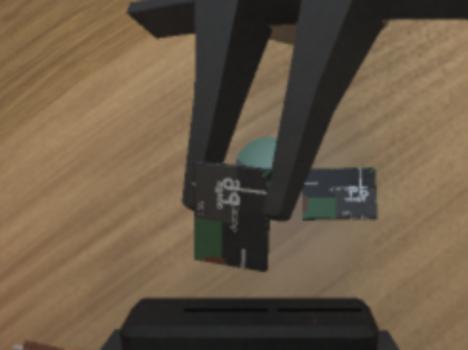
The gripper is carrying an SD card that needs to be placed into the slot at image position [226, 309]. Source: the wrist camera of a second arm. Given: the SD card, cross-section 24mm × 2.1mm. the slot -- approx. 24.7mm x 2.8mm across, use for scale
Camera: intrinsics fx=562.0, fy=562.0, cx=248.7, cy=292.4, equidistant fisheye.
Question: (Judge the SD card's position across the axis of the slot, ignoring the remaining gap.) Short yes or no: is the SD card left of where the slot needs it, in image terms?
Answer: No

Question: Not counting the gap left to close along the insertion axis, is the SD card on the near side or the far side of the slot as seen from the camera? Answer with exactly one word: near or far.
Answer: far

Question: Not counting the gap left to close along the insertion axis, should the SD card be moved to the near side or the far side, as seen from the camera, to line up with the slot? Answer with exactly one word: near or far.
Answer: near

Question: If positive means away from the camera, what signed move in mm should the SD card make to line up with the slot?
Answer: -16.7 mm

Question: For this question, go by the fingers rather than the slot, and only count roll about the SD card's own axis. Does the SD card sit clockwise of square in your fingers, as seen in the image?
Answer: No

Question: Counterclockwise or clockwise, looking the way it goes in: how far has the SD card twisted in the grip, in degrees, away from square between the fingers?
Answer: counterclockwise, 11 degrees

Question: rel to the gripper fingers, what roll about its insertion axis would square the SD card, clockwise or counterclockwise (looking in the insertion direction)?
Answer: clockwise

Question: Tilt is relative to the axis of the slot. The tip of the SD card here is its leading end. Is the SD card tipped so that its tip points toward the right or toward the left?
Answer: Its tip points toward the left.

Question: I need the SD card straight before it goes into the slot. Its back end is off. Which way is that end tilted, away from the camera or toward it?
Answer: Toward the camera.

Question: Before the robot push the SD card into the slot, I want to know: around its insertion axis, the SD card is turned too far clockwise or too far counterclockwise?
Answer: Too far clockwise
